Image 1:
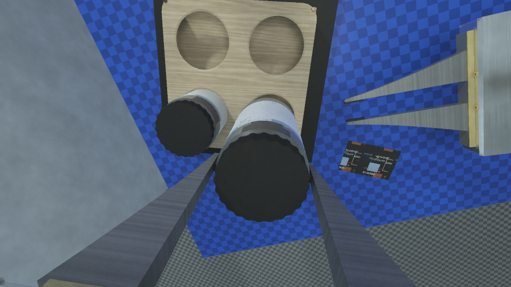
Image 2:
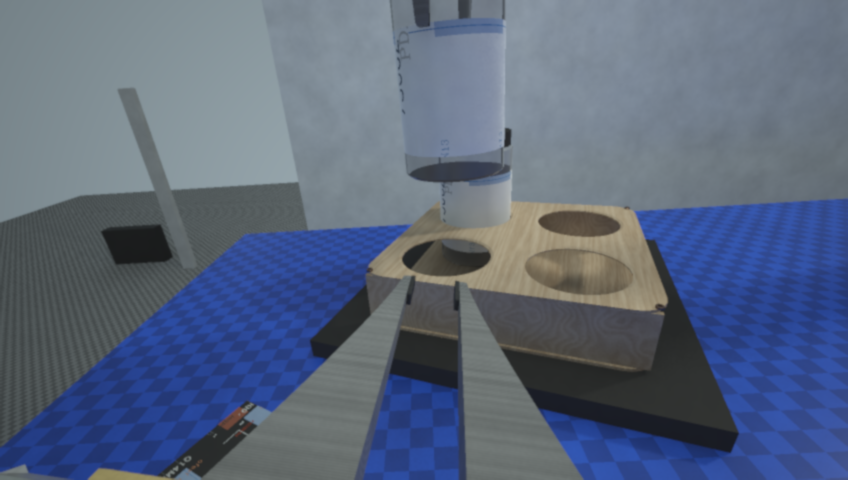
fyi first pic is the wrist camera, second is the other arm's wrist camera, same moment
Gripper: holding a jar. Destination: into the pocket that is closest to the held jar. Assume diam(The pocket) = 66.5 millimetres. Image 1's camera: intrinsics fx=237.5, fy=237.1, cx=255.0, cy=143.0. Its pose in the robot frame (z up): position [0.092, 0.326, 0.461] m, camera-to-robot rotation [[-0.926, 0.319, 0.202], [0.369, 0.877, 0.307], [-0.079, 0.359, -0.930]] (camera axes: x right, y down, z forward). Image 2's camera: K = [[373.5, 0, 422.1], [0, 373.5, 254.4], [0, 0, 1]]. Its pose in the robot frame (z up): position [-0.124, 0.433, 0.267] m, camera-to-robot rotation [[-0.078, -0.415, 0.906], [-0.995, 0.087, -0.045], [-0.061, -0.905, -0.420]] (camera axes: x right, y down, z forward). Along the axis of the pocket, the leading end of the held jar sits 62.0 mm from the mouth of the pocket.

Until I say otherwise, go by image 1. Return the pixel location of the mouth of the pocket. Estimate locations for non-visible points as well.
(269, 119)

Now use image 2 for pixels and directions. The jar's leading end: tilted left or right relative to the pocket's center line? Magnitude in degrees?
Right, 1°

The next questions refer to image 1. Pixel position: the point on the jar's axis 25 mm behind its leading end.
(265, 135)

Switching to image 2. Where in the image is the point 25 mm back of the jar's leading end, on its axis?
(452, 132)

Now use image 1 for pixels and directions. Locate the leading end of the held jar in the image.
(266, 127)

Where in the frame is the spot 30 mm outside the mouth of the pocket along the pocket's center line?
(269, 125)

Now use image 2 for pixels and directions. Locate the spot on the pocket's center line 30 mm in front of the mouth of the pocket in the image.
(444, 216)

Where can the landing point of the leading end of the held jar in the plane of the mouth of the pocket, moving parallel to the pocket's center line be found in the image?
(456, 253)

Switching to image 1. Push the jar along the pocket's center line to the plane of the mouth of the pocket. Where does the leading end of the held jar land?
(268, 113)

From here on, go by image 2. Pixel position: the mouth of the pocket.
(445, 254)

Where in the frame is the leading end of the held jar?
(454, 170)
